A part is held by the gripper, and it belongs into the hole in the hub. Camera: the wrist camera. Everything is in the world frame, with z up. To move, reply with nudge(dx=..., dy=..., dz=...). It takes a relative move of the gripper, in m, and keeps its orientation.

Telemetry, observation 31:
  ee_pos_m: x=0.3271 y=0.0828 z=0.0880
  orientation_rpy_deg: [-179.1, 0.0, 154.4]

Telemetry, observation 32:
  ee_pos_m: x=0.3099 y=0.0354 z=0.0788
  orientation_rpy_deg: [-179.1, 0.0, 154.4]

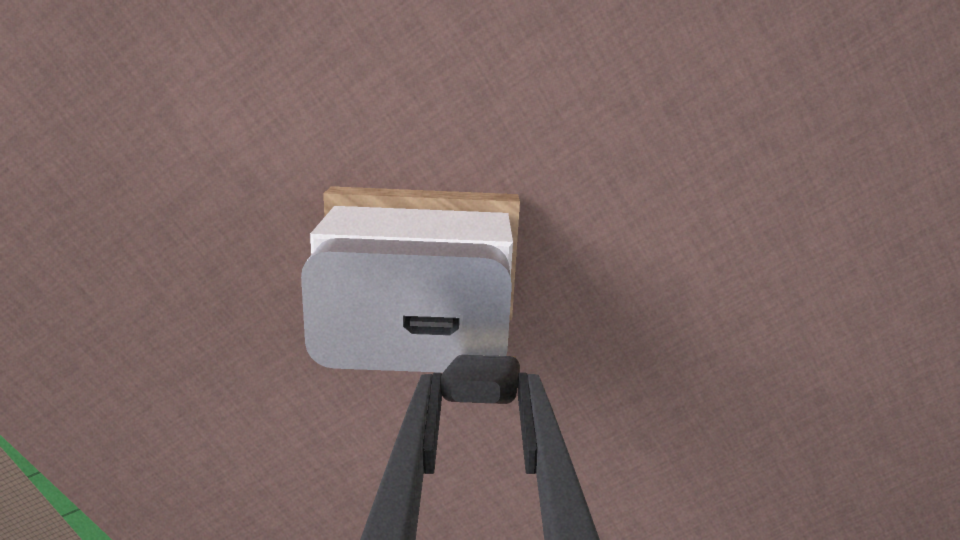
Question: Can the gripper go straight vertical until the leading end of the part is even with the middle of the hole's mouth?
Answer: nudge(dx=0.0000, dy=0.0000, dz=-0.0027)
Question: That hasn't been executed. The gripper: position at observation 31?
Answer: x=0.3271 y=0.0828 z=0.0880
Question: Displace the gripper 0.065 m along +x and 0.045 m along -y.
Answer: nudge(dx=0.0650, dy=-0.0450, dz=0.0000)
